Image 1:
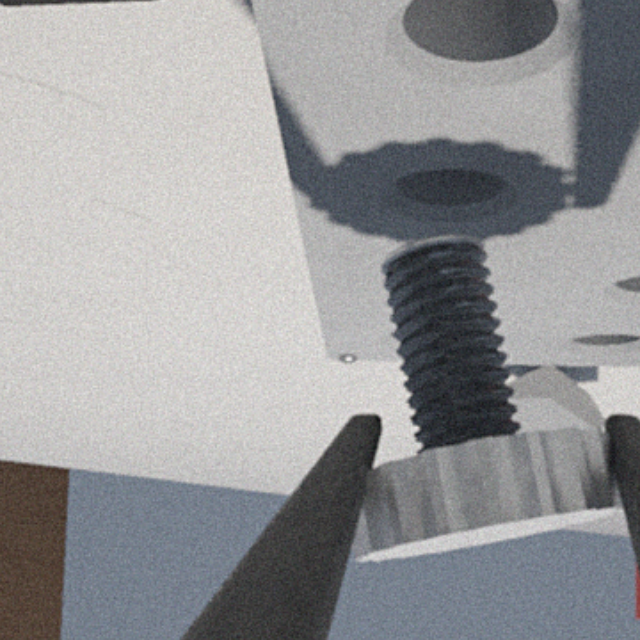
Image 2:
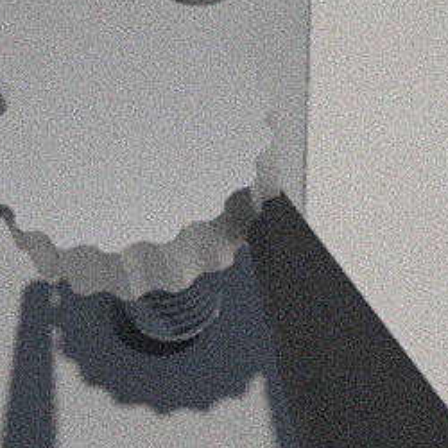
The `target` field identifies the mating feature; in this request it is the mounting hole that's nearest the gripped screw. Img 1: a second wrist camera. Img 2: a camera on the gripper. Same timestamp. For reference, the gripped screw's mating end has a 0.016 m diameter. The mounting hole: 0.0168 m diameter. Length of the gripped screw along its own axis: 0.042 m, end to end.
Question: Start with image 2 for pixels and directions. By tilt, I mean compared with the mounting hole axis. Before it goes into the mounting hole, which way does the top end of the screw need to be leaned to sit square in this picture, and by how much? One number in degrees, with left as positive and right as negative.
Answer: -12°
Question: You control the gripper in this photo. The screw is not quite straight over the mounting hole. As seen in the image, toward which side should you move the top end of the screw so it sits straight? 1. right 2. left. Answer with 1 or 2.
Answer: 1
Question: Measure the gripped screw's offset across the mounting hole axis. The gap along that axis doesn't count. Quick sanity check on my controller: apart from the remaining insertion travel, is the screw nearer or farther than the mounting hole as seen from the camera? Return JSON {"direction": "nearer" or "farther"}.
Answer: {"direction": "nearer"}
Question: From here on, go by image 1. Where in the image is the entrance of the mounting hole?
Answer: [449, 197]
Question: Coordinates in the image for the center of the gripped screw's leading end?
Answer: [432, 254]
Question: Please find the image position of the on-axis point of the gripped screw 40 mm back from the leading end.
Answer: [484, 521]
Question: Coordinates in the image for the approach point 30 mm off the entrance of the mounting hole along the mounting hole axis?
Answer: [446, 391]
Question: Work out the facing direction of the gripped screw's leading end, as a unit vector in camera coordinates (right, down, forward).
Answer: [-0.18, -0.98, 0.12]
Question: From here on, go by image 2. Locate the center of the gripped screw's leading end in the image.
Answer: [174, 300]
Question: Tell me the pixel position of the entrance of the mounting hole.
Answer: [157, 308]
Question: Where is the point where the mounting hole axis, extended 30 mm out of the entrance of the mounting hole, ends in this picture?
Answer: [165, 203]
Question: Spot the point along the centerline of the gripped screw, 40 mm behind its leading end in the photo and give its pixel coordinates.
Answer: [126, 142]
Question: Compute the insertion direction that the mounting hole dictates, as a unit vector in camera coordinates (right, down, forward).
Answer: [0.09, 0.58, 0.81]
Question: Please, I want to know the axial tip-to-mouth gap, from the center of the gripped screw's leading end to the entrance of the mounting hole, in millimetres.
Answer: 10.5 mm
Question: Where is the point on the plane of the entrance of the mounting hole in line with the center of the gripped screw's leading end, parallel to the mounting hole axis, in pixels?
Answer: [171, 333]
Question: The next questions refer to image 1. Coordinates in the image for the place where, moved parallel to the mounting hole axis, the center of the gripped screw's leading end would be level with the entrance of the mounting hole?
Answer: [433, 184]
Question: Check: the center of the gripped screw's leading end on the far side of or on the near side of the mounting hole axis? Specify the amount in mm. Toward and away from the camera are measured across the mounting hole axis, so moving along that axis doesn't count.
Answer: Near side, 4.8 mm
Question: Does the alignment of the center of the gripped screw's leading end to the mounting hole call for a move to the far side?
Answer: Yes
